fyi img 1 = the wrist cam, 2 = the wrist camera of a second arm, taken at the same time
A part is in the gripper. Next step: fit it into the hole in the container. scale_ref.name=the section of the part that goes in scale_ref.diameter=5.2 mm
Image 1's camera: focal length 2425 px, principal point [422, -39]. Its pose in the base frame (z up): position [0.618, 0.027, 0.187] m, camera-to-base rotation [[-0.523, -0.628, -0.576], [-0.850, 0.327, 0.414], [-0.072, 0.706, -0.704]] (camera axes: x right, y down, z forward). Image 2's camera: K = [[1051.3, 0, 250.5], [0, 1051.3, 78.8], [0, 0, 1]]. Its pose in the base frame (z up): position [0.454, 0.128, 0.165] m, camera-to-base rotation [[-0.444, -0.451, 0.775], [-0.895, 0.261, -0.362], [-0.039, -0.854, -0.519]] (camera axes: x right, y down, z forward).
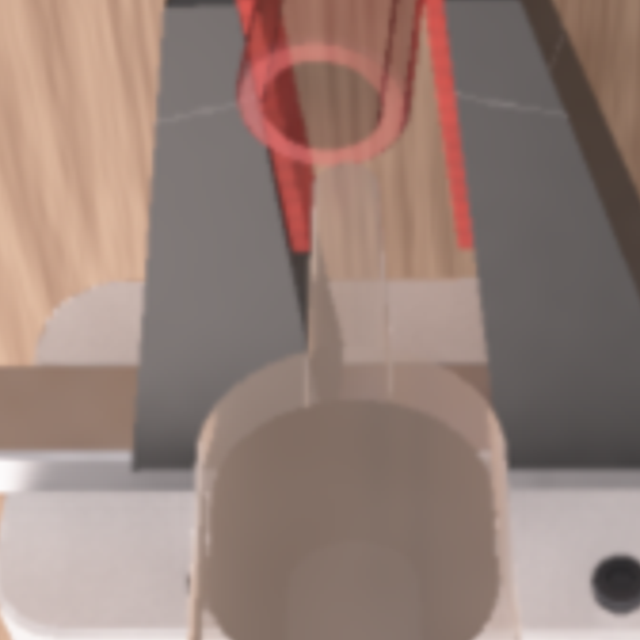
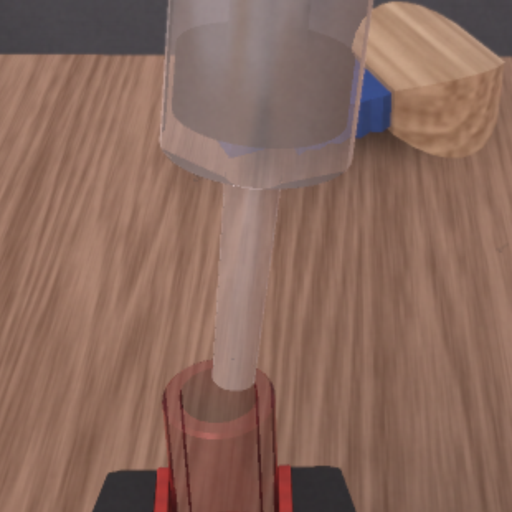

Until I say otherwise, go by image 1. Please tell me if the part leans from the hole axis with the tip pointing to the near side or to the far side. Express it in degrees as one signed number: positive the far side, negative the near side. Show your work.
If it were straight, the part would be seen about 45° from end-on
It's seen about 38° from end-on
Its rear end leans 45 - 38 = 7° to the near side, so its tip points to the far side
So: 7
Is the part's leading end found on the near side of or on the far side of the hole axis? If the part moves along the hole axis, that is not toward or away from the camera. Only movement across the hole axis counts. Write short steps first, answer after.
Image 1: tip at [346, 187], hole at [322, 106]
Image 2: tip at [233, 377], hole at [218, 394]
Let g be the gap along the axis, d the offset away from image 1's camera, and s the offset to the right in image 1
s ≈ 2.3 mm
In image 1 it looks 4.9 mm out along the axis: 0.69 g + 0.73 d - 0.01 s = 4.9
In image 2 it looks 1.4 mm out along the axis: 0.74 g - 0.64 d - 0.19 s = 1.4
Solving: g = 4.6 mm, d = 2.4 mm
So: far side
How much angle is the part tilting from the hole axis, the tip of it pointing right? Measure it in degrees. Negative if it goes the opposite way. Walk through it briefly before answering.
Tip at [346, 187]
30 mm back along its center line: [352, 533]
If it were straight, that would be at [290, 572]
The difference has a component of 54.6 px right
At about 18.32 px/mm, that's 54.6 / 18.32 = 3.0 mm
Its rear end leans asin(3.0 / 30) = 6° that way, so its tip points left
So: -6
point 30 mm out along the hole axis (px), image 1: [263, 471]
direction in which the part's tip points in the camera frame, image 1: [-0.04, -0.55, 0.84]
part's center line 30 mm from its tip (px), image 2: [261, 89]
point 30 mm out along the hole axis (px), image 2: [201, 135]
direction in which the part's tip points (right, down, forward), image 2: [-0.09, 0.94, 0.34]
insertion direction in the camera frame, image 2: [0.04, 0.90, 0.43]
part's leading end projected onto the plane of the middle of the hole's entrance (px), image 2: [235, 414]
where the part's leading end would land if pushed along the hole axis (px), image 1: [353, 137]
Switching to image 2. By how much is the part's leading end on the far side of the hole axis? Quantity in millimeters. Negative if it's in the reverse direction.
-3.0
